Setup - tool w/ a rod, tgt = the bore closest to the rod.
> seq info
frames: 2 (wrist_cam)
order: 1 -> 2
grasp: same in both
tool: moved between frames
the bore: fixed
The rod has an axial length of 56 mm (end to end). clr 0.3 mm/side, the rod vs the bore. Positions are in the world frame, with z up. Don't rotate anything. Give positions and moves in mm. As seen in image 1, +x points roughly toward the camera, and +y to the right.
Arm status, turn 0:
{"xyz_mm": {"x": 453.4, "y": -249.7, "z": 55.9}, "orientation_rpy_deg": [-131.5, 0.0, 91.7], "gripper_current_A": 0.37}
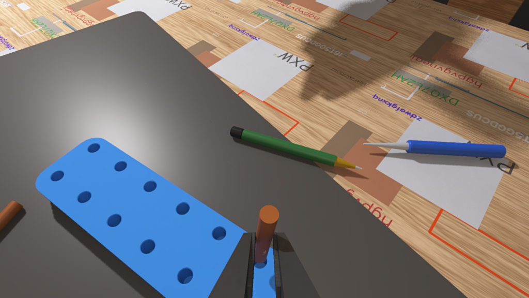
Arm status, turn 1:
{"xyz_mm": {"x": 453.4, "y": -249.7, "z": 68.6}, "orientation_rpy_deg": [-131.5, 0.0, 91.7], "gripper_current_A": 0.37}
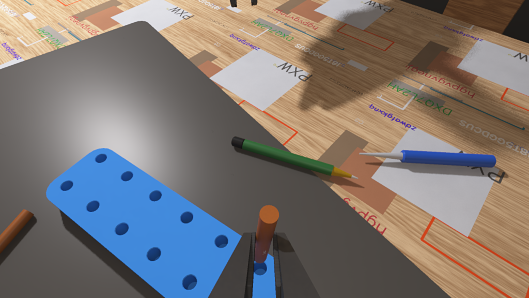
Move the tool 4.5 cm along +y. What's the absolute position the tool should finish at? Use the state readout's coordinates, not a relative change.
{"x": 453.4, "y": -204.7, "z": 68.6}
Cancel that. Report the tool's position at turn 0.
{"x": 453.4, "y": -249.7, "z": 55.9}
